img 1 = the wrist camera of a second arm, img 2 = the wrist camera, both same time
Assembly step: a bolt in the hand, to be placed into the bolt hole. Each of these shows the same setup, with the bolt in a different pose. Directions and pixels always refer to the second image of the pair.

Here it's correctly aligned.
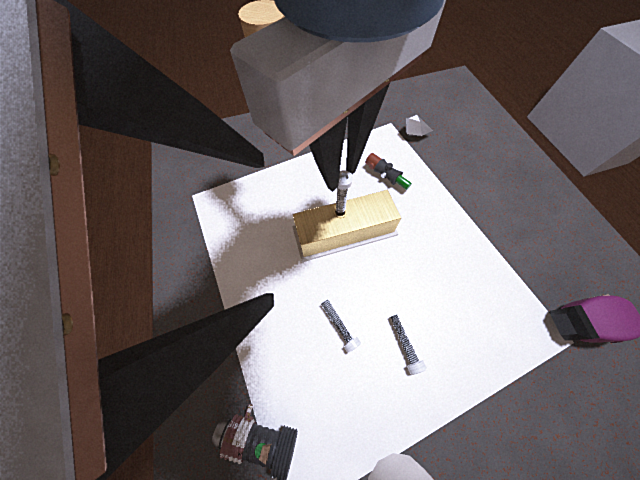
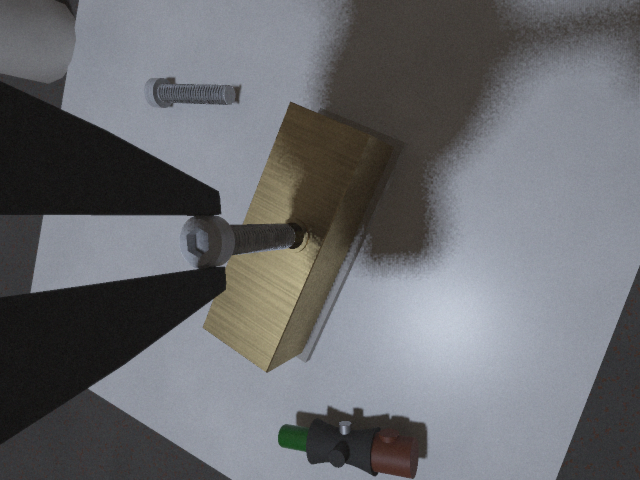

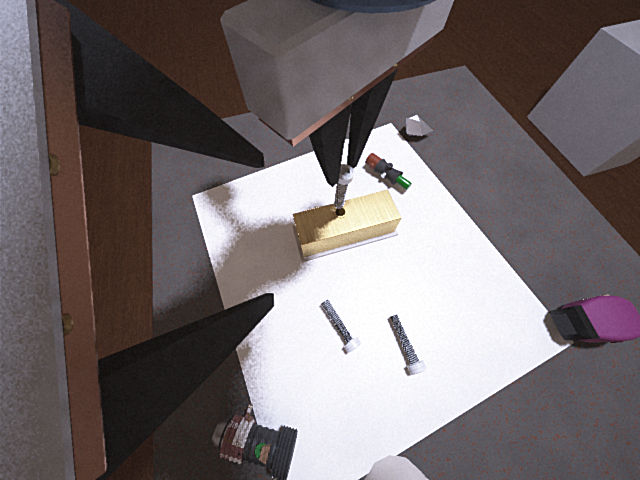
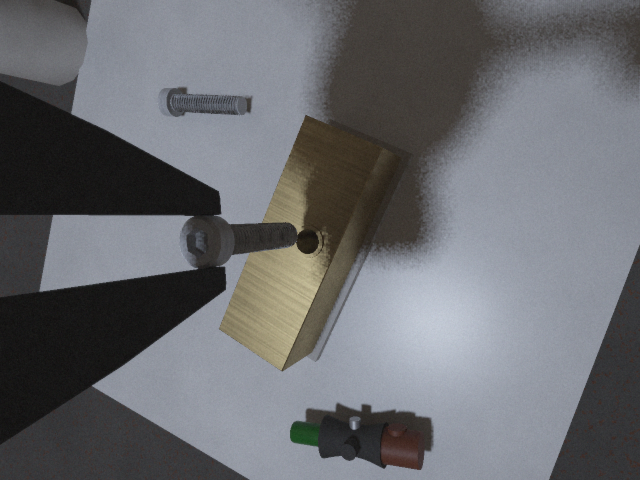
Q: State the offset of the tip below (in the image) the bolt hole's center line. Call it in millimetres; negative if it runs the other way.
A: -3.3
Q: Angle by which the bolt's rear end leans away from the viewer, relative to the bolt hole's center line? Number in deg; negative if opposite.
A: 3
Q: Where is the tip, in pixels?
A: (287, 235)
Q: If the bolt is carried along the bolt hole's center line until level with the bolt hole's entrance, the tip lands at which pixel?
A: (306, 233)
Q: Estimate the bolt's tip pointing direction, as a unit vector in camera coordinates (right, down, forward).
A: [0.44, -0.05, 0.90]

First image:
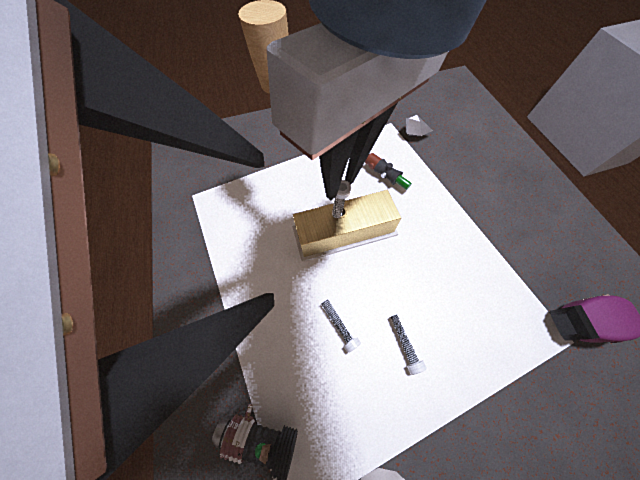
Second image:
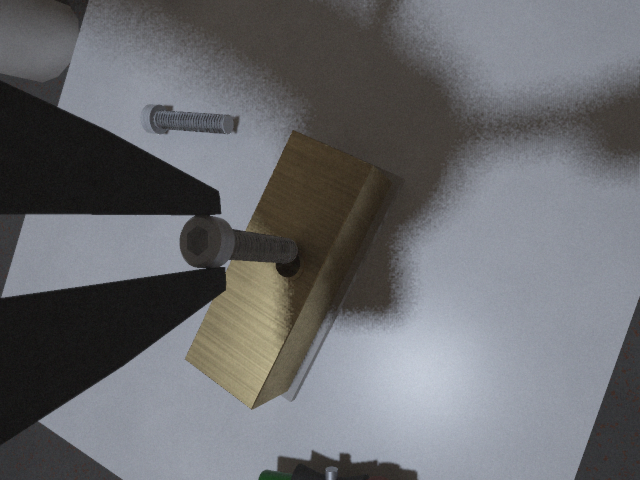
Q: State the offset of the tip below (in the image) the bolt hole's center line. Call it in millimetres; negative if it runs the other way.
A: -5.0
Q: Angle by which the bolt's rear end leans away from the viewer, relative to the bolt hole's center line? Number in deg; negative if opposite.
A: 5
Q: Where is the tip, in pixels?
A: (287, 250)
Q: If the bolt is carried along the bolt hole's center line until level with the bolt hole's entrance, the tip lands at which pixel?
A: (288, 250)
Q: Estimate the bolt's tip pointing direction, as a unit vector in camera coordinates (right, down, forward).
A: [0.44, 0.08, 0.90]

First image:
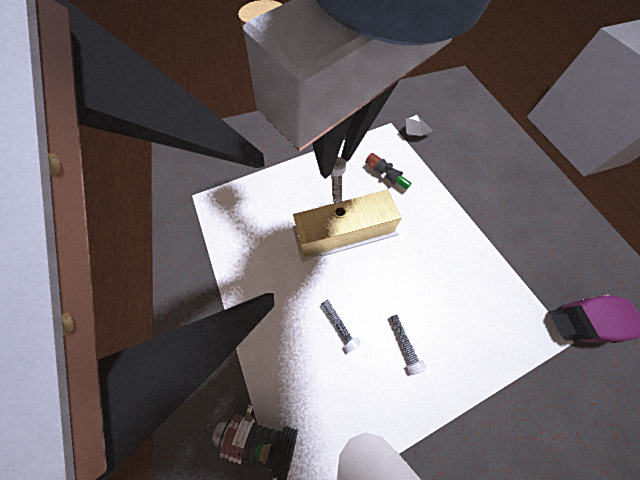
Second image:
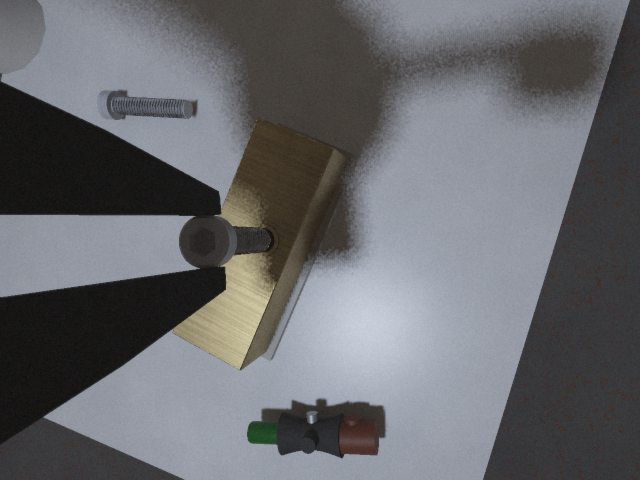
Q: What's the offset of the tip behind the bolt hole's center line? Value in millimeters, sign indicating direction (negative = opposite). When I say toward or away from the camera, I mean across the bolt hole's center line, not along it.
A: -4.9
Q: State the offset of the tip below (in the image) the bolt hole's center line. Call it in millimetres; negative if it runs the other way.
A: -0.2
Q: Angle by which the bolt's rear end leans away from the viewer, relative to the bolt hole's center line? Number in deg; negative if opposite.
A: -3
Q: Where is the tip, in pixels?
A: (258, 240)
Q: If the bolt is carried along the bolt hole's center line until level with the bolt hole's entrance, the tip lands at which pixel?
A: (273, 239)
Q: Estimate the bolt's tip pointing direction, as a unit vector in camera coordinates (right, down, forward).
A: [0.18, -0.01, 0.98]

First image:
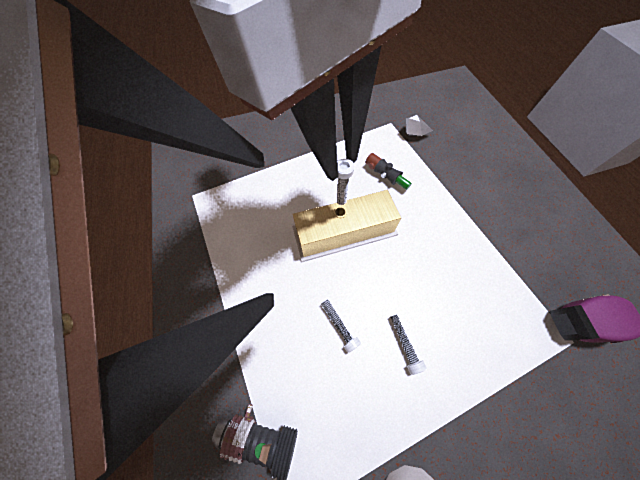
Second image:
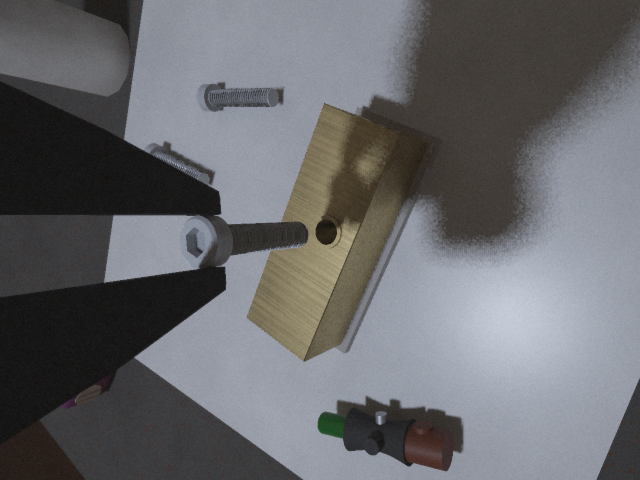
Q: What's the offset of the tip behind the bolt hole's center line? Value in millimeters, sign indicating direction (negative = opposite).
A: -0.1
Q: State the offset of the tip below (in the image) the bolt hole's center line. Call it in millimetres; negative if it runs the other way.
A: 0.1
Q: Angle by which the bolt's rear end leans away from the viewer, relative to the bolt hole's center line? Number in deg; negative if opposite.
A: 0
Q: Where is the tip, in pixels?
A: (298, 234)
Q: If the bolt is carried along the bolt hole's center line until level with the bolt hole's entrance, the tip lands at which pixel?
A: (326, 232)
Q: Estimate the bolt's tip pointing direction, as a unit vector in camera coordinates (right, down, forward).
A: [0.54, -0.06, 0.84]

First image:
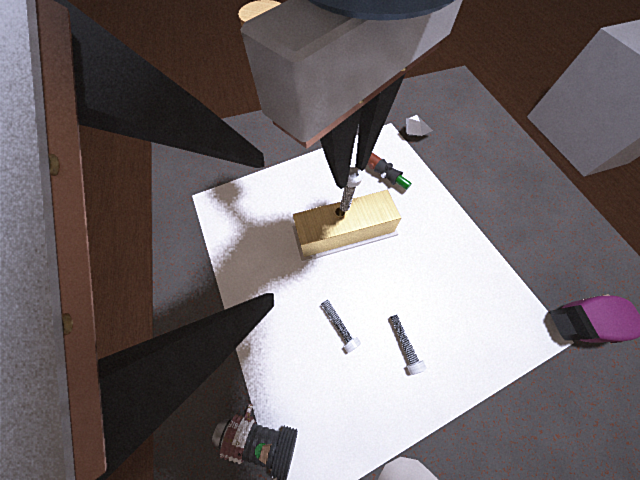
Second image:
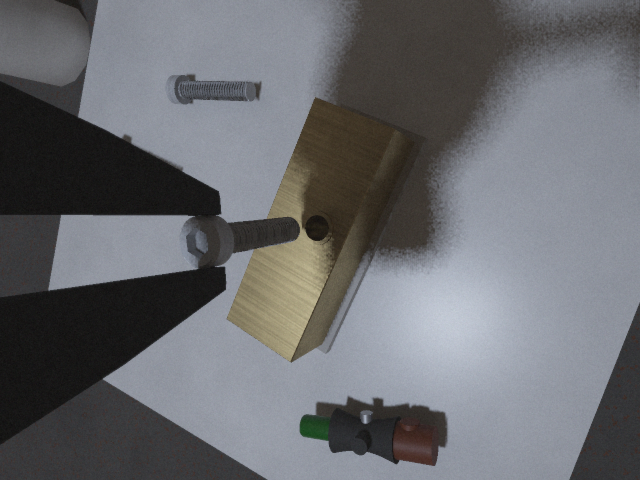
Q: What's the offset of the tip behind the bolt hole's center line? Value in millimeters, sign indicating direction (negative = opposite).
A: 4.9
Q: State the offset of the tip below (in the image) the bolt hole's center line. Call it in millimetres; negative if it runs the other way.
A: 0.1
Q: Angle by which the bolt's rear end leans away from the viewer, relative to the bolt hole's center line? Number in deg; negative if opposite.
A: 3
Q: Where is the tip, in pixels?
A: (289, 229)
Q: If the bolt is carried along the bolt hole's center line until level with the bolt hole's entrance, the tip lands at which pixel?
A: (306, 228)
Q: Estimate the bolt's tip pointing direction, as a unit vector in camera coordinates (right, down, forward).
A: [0.46, -0.10, 0.88]
